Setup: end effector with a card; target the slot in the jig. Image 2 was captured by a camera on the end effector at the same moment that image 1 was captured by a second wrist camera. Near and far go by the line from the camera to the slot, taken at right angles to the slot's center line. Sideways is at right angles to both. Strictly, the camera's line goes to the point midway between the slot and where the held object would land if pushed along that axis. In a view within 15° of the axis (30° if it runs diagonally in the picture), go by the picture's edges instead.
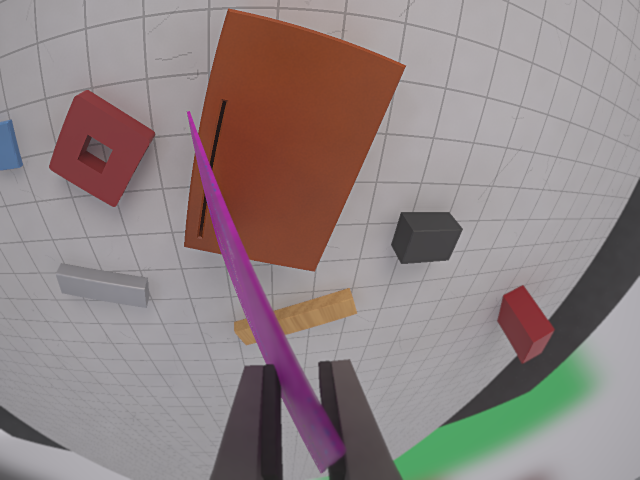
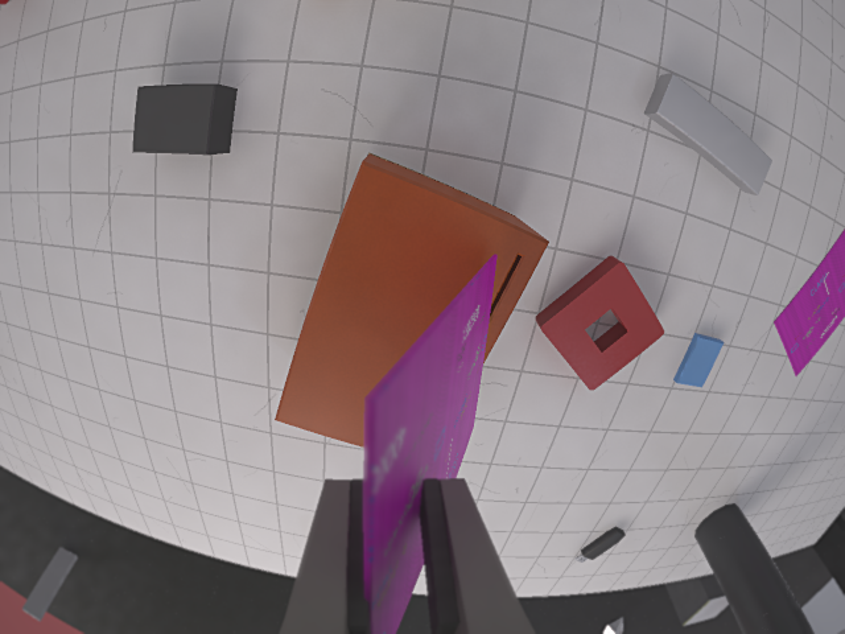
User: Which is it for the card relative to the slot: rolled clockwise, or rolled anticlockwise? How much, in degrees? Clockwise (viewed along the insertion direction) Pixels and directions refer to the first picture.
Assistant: 20 degrees anticlockwise

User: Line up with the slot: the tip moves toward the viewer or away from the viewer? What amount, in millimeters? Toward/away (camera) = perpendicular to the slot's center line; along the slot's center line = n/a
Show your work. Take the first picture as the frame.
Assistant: The first picture: tip at (204, 187), slot at (208, 177)
The second picture: tip at (484, 347), slot at (478, 335)
Let g be the gap along the axis, d the offset away from the first picture's camera, and s the offset to the right in the first picture
s ≈ 0.0 mm
In the first picture it looks 3.7 mm out along the axis: 0.49 g + 0.87 d = 3.7
In the second picture it looks 3.7 mm out along the axis: 0.5 g - 0.46 d - 0.73 s = 3.7
Solving: g = 7.5 mm, d = 0.1 mm
So: 0.1 mm toward
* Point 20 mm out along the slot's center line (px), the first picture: (196, 208)
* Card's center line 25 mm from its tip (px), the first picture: (222, 237)
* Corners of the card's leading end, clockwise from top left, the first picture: (187, 115), (190, 115), (220, 242), (217, 242)
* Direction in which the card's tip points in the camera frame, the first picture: [-0.45, -0.65, 0.61]
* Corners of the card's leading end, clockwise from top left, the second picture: (493, 258), (496, 259), (474, 423), (471, 423)
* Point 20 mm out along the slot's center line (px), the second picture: (493, 371)
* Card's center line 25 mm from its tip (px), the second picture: (468, 383)
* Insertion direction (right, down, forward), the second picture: [-0.07, -0.43, 0.90]
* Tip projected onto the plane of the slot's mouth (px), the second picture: (479, 335)
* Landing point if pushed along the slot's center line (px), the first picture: (208, 177)
